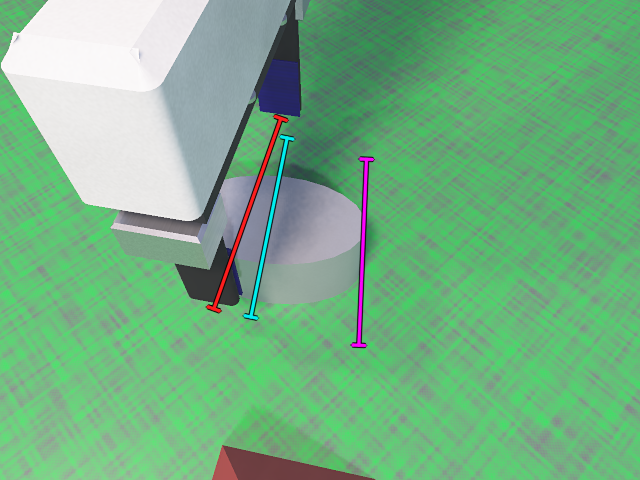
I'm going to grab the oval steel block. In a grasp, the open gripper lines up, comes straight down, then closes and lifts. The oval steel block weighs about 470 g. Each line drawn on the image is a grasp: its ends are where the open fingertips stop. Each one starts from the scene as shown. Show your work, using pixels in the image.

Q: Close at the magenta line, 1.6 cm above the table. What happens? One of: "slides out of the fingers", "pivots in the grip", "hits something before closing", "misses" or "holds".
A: Open fingertips: (358, 345) and (366, 159)
Way in: clear.
The fingers overlap it by 1.3 cm from their tips.
They meet a corner or a slope.
That's too steep for friction to hold.
Answer: slides out of the fingers

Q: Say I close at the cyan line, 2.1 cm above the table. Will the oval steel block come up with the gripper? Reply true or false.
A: Open fingertips: (250, 316) and (287, 137)
Way in: clear.
The fingers overlap it by 0.9 cm from their tips.
Width at the pads: 3.8 cm
Once gripped, the pads press on it head-on.
Weight: about 470 g
Center of mass: (275, 240), 0.2 cm horizontally from the middle of where it's gripped
The pads can hold that.
Answer: true
